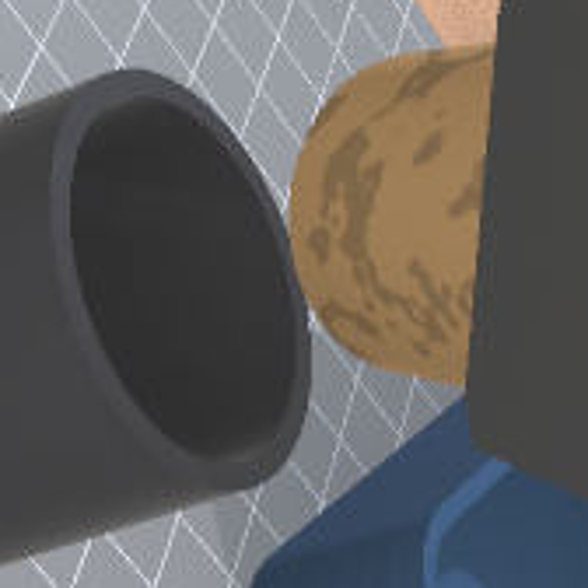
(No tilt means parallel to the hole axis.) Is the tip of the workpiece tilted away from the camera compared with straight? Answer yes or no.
yes
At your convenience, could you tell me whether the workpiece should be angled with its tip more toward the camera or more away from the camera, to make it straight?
Toward
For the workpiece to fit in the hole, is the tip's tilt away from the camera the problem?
Yes
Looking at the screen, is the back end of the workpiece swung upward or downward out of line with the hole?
downward
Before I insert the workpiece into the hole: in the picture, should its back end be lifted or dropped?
Lifted
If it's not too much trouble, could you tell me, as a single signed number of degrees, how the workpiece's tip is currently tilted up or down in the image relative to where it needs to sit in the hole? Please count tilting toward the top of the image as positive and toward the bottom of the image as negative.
+13°
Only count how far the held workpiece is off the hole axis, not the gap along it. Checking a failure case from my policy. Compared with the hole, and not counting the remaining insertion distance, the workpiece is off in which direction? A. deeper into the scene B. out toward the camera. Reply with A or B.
A
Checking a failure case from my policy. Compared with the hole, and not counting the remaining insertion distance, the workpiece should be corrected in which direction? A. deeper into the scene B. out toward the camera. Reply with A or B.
B
